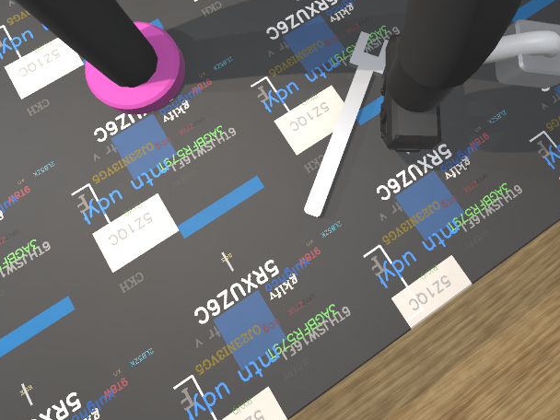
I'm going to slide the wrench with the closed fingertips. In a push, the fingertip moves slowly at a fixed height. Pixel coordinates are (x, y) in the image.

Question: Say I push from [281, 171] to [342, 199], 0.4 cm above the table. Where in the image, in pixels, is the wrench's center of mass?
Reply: [348, 114]

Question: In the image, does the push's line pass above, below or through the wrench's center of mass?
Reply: Below it

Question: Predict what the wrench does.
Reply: It slides, and turns counterclockwise by about 20° (seen from above).
